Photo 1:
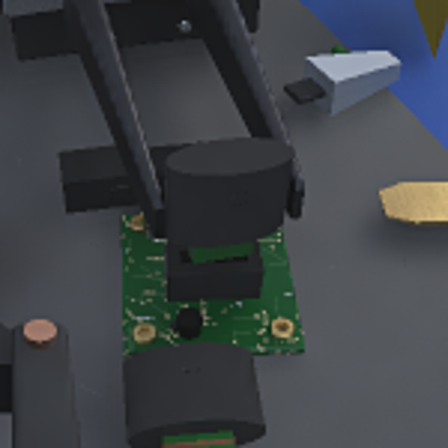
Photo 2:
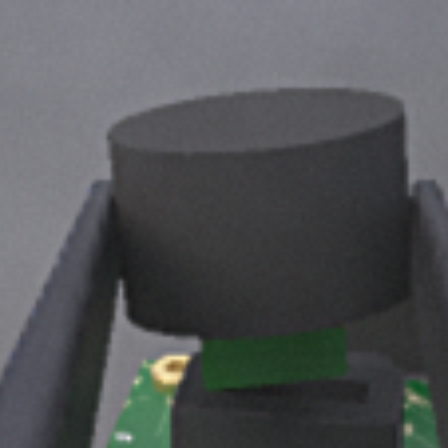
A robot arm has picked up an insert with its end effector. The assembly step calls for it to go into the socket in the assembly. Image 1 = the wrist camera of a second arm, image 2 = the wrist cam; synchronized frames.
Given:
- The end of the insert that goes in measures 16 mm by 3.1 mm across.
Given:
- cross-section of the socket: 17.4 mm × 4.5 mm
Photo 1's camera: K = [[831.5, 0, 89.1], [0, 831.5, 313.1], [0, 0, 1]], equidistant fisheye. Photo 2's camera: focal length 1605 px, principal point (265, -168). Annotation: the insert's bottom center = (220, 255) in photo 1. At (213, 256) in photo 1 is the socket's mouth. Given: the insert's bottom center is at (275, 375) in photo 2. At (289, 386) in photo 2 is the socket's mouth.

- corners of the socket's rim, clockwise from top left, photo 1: (179, 251), (246, 248), (248, 261), (180, 263)
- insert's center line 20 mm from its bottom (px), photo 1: (227, 193)
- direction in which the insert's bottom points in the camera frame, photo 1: [0.02, 0.70, 0.71]
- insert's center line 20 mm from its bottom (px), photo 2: (263, 212)
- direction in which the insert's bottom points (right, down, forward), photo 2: [0.06, 0.96, 0.27]
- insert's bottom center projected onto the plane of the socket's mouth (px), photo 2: (275, 382)
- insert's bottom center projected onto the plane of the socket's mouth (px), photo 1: (220, 257)

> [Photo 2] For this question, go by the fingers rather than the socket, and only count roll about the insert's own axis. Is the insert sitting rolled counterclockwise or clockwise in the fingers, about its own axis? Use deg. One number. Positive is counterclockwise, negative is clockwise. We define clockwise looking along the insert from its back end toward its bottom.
5

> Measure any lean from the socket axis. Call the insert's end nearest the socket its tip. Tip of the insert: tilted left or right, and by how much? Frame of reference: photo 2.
Right by 4°

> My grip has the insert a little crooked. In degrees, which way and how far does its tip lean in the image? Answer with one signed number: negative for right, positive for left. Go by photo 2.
-4°

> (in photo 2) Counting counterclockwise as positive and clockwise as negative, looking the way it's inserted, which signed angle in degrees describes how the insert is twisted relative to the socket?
13°

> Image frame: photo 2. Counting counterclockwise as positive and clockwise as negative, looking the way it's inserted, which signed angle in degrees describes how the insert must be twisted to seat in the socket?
-13°

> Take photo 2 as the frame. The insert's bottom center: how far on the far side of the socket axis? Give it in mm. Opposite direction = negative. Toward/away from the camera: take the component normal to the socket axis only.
0.9

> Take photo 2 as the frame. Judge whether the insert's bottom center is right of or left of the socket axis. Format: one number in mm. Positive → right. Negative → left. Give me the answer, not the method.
-1.6

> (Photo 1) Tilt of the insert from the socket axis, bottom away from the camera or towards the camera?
towards
